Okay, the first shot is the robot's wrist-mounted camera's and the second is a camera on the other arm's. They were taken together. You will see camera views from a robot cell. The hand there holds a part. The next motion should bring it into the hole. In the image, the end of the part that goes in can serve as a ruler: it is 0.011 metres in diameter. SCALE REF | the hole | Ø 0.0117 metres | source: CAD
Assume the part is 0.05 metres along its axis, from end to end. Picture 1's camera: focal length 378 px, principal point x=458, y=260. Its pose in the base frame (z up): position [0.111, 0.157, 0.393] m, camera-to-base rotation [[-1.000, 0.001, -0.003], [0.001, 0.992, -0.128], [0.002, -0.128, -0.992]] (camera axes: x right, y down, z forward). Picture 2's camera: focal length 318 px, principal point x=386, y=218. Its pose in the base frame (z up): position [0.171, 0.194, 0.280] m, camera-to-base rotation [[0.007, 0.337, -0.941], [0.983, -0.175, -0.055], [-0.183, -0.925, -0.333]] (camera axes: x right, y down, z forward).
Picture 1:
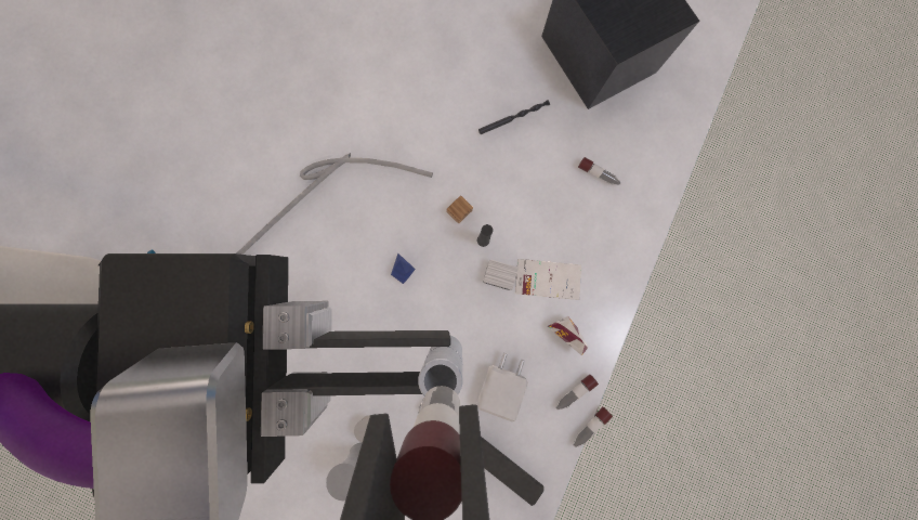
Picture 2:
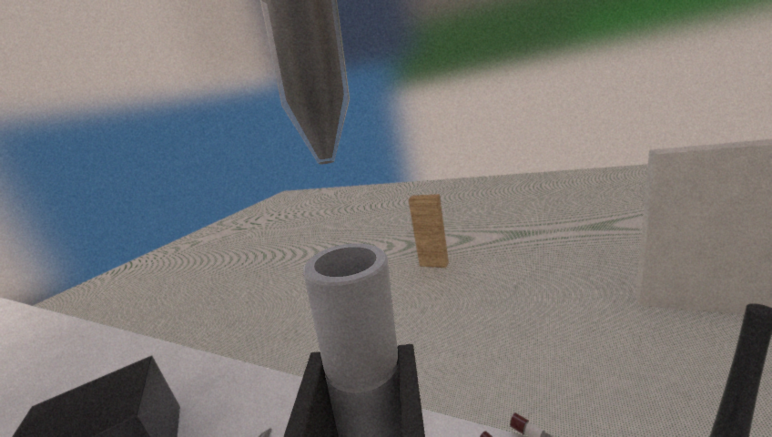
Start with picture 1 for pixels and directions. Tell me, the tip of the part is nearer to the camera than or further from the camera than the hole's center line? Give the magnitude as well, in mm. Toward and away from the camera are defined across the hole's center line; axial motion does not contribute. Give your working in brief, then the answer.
Picture 1: leading end at x=443, y=394, hole at x=440, y=381
Picture 2: leading end at x=326, y=162, hole at x=345, y=260
Let g be the gap along the axis, d the offset away from picture 1's camera, and s the offset to the right in picture 1
s ≈ 1.7 mm
In picture 1 it looks 3.7 mm out along the axis: 0.27 g + 0.96 d - 0.02 s = 3.7
In picture 2 it looks 17.3 mm out along the axis: 0.89 g - 0.16 d + 0.42 s = 17.3
Solving: g = 18.4 mm, d = -1.3 mm
So: 1.3 mm nearer

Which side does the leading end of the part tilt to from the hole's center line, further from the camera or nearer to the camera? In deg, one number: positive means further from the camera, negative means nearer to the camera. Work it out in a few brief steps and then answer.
If it were straight, the part would be seen about 17° from end-on
It's seen about 17° from end-on
Its tail end leans 17 - 17 = 0°
So: 0

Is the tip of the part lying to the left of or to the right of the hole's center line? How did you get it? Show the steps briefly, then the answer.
Leading end at x=443, y=394, hole at x=440, y=381
Gap along the axis ≈ 18.3 mm
Pushed straight in, it lands at x=445, y=378
Its miss has a component of 4.7 px to the right
Scale that way ≈ 2.82 px/mm
Offset = 4.7 / 2.82 = 1.7 mm
So: right
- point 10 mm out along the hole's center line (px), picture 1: x=438, y=389
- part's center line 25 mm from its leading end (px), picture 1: x=437, y=427
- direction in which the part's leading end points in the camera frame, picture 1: [0.01, 0.04, 1.00]
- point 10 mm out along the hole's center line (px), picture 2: x=337, y=210
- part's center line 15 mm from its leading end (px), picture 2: x=310, y=67
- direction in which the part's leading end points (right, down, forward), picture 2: [0.10, 0.93, 0.35]
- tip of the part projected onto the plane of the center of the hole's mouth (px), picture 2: x=341, y=256
